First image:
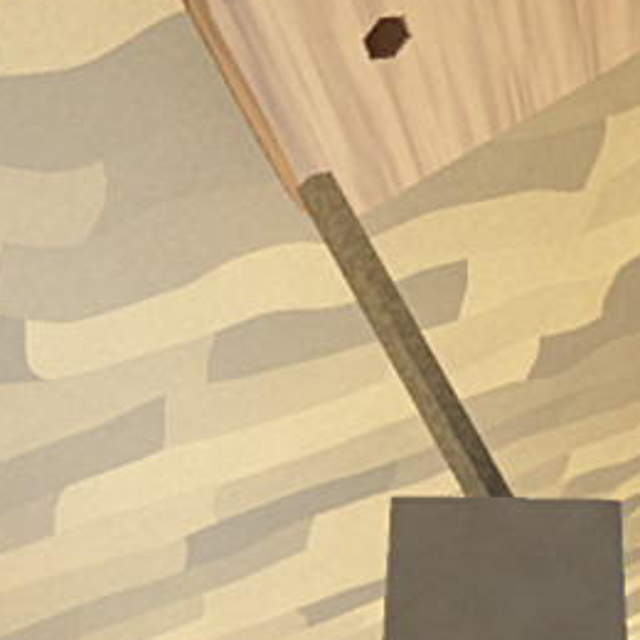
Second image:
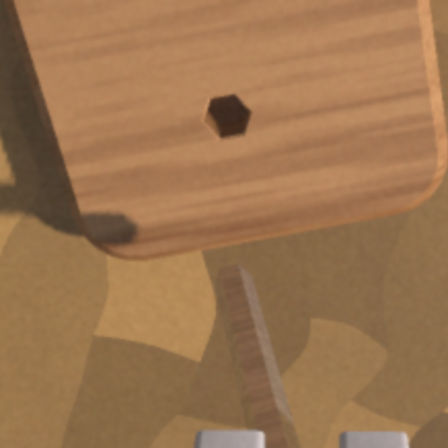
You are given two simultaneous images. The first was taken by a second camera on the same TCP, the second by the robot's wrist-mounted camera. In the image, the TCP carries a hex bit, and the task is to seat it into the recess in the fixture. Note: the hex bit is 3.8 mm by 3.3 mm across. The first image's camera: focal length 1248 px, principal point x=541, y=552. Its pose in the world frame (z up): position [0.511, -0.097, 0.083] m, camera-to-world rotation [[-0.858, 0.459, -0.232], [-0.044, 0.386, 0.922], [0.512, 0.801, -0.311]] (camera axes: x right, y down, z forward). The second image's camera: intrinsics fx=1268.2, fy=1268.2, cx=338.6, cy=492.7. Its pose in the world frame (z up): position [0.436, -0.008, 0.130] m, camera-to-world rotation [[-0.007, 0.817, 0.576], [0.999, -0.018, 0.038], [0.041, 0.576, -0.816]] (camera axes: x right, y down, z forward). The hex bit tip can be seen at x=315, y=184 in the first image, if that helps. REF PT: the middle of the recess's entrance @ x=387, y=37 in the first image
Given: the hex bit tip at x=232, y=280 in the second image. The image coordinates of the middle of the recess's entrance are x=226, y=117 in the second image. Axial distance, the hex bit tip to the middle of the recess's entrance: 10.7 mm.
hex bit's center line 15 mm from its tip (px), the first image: x=399, y=335
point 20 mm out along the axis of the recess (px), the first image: x=504, y=203
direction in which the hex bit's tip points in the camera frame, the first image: [-0.48, -0.86, 0.18]
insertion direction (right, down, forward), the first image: [-0.51, -0.80, 0.31]
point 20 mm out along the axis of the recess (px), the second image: x=219, y=195
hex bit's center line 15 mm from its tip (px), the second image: x=252, y=357
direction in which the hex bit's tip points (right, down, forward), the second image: [-0.18, -0.59, 0.79]
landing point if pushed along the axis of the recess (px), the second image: x=235, y=235
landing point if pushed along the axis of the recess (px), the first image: x=257, y=94
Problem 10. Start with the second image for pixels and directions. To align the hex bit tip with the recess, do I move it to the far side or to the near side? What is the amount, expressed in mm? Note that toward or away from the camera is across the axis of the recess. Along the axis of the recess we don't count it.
near side, 12.3 mm
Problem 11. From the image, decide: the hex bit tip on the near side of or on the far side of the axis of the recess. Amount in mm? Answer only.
far side, 12.3 mm
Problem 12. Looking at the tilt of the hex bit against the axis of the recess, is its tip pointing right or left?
left
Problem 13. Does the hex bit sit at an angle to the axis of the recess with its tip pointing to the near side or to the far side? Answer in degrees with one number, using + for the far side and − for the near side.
0
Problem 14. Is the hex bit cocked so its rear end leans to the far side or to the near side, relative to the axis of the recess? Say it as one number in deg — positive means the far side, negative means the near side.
0
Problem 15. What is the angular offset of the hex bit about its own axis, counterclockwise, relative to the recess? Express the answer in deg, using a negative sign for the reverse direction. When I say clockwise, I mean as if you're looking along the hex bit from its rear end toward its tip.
2
